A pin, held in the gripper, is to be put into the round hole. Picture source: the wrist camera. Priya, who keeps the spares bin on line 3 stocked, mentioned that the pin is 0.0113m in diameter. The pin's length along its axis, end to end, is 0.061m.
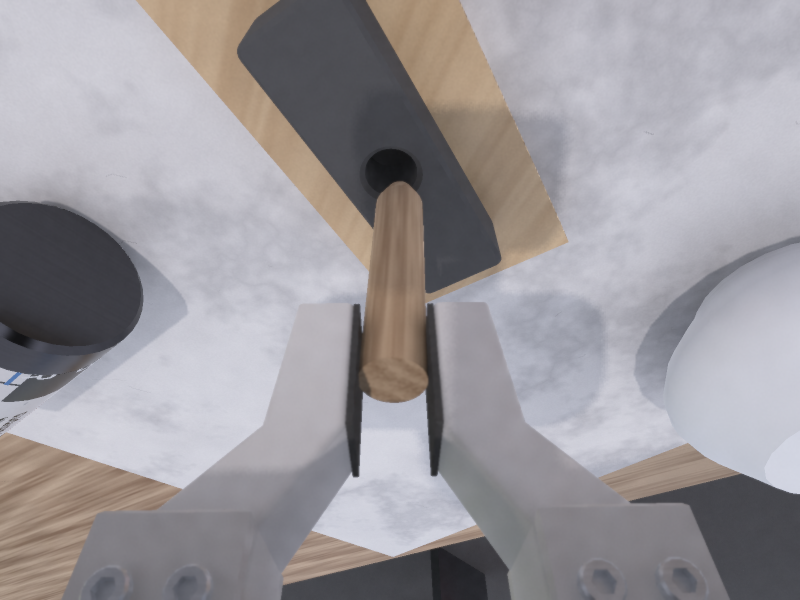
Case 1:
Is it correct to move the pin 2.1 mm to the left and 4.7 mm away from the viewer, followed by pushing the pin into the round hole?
No. That move goes the wrong way. Swing the pin's back end 4° away from the viewer, pivoting on its tip. Shift the pin 2.1 mm to the left and 4.7 mm toward the viewer. Then guide it straight in.
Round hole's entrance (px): (391, 175)
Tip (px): (399, 192)
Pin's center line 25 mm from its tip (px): (397, 250)
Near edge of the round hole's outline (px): (390, 151)
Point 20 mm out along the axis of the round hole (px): (391, 223)
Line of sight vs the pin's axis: 29°

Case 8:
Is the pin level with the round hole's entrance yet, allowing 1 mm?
Yes
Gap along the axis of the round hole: 0.4 mm
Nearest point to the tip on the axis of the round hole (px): (391, 176)
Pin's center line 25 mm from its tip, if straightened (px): (401, 256)
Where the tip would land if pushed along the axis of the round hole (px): (399, 192)
